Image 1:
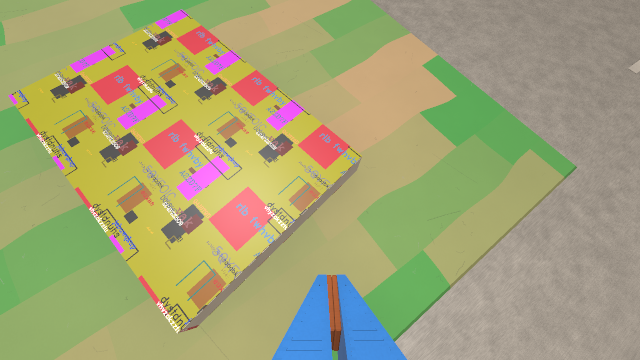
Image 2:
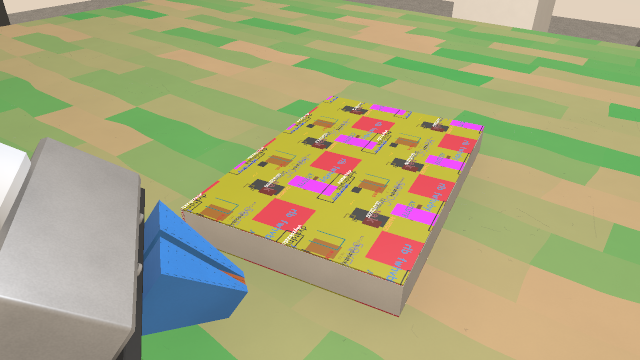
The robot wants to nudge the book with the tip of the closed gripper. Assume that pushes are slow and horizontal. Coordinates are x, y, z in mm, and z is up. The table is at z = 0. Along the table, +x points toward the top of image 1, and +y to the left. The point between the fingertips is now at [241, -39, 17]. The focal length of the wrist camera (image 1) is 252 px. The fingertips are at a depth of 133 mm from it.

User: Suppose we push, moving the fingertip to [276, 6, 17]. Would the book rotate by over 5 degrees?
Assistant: No.
